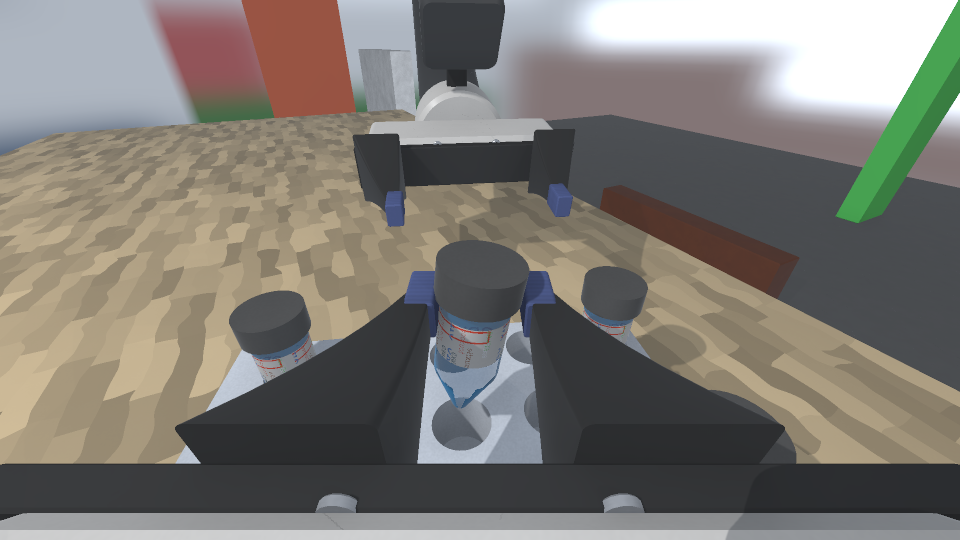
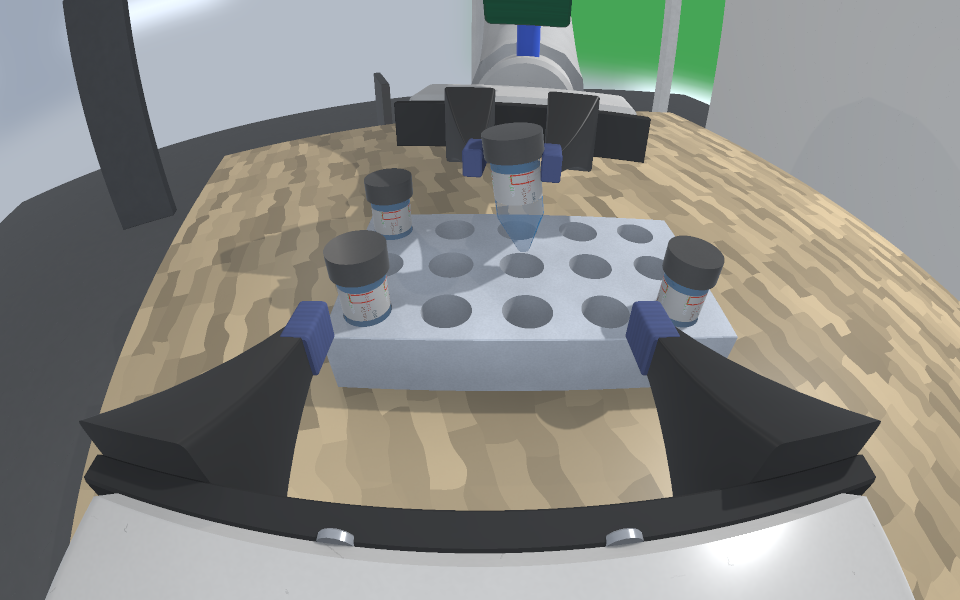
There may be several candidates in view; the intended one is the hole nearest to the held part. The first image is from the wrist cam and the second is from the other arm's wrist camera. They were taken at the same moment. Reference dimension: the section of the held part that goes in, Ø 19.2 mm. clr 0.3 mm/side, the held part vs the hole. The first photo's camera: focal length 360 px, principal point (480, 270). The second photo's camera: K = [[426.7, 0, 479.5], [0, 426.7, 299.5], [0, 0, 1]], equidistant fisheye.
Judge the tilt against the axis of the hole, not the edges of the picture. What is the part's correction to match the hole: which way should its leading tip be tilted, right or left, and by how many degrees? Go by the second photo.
Left, 8 degrees
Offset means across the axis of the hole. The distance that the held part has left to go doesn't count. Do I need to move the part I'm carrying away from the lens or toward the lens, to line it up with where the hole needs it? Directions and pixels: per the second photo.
I need to move it away from the lens.
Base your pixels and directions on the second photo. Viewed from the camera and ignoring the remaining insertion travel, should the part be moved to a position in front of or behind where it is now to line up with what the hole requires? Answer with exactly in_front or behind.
behind
